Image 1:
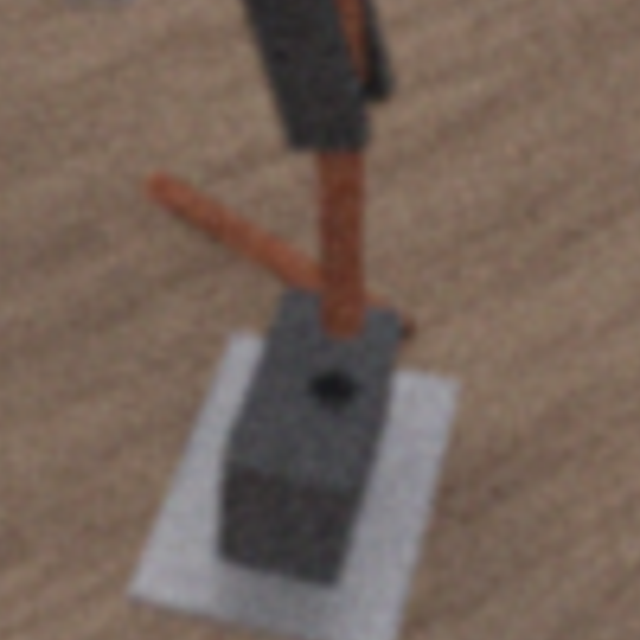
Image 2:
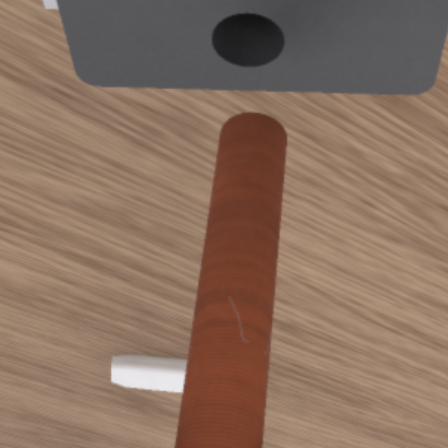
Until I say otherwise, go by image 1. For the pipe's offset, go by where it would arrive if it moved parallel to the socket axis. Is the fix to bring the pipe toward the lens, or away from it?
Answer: Toward the lens, 2 mm.
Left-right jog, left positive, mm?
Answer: 1 mm
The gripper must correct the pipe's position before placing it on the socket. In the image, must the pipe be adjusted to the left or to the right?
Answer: To the left
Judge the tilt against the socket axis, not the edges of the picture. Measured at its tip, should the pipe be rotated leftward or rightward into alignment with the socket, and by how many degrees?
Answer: Leftward, 6°
